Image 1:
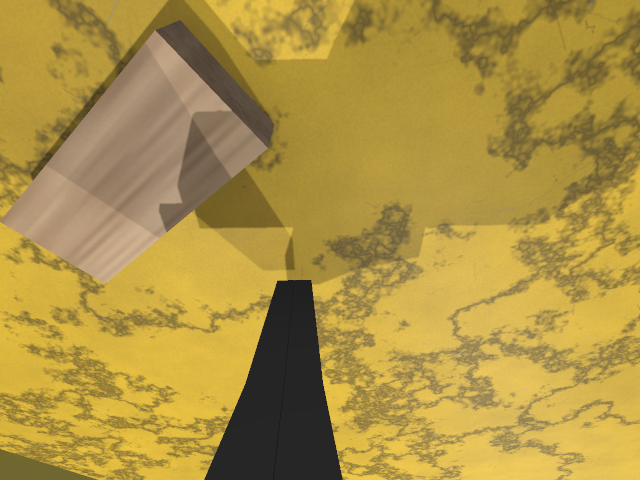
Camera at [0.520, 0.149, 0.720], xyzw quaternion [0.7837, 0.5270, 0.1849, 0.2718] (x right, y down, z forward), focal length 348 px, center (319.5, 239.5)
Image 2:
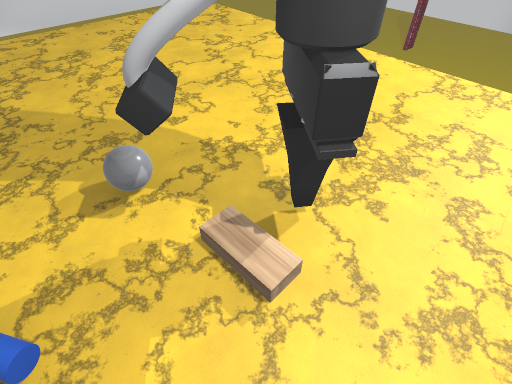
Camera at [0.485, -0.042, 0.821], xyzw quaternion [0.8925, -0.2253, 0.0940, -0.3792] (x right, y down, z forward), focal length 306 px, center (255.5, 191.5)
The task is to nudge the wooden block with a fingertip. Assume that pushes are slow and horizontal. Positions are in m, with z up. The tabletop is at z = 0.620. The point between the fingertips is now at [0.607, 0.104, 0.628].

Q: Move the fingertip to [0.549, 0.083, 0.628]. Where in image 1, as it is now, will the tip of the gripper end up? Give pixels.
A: [153, 186]

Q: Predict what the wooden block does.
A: It slides along with almost no turn.

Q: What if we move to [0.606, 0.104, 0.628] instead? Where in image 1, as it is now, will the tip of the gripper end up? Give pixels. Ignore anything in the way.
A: [294, 289]
